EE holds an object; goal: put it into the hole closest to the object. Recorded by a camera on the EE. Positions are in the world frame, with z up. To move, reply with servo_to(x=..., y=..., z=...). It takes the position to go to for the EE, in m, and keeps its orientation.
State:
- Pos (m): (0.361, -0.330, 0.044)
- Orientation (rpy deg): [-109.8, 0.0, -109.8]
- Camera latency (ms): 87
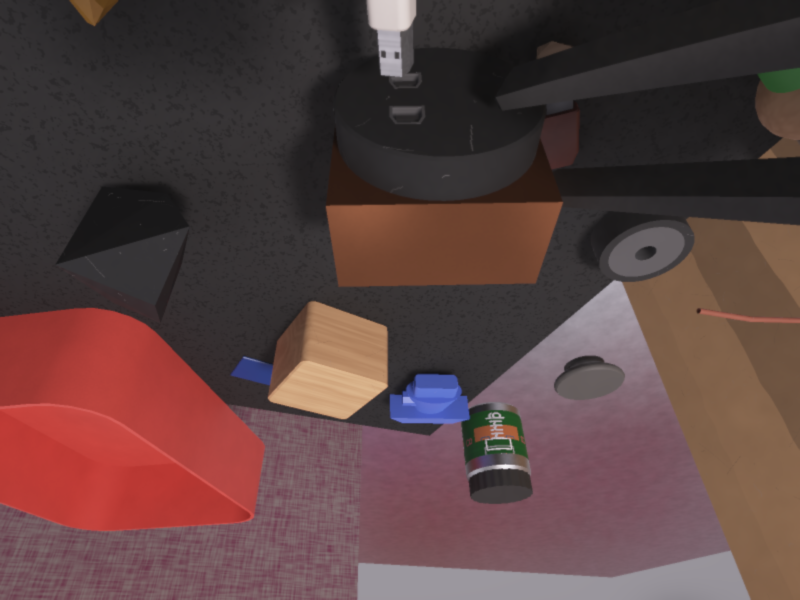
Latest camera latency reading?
87 ms
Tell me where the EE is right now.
(0.361, -0.330, 0.044)
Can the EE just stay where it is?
servo_to(x=0.361, y=-0.330, z=0.044)
